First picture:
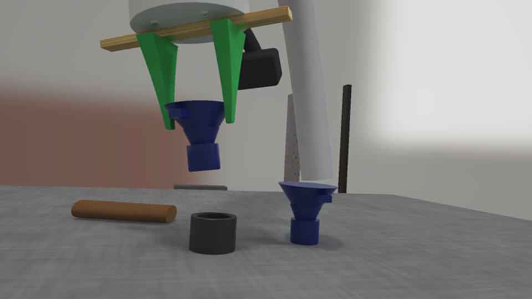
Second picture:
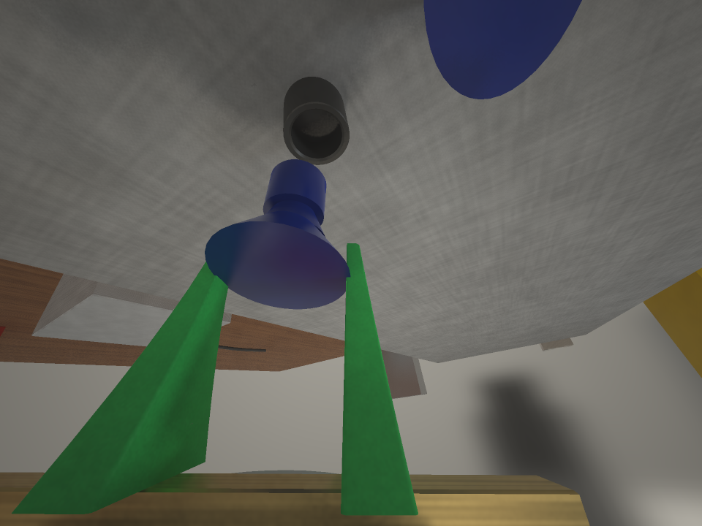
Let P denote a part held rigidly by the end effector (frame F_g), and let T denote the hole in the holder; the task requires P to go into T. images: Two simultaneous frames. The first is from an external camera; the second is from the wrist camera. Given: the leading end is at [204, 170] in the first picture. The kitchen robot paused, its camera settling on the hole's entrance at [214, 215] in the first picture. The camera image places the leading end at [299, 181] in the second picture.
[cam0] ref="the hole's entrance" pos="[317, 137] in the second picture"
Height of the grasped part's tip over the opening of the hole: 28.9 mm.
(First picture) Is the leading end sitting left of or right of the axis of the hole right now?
Left

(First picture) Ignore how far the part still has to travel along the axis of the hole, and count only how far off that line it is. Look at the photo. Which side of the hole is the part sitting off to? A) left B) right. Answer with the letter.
A

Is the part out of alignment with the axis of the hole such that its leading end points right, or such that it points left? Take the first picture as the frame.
Right

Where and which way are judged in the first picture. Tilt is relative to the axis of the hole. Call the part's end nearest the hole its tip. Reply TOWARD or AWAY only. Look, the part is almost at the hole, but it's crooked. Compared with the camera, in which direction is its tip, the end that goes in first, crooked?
TOWARD

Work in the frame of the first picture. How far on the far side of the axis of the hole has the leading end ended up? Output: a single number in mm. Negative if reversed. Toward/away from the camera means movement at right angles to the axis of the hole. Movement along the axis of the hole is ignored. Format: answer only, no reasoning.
+4.0
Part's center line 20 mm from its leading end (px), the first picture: [202, 140]
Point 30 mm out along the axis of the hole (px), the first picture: [216, 169]
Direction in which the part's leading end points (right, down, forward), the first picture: [0.08, 1.00, -0.03]
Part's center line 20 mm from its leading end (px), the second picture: [293, 221]
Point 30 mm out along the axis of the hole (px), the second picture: [321, 183]
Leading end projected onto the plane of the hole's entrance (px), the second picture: [298, 137]
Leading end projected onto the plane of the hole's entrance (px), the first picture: [202, 214]

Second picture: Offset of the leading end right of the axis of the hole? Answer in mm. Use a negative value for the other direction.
-8.6

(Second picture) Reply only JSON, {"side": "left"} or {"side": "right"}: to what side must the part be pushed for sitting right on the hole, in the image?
{"side": "right"}
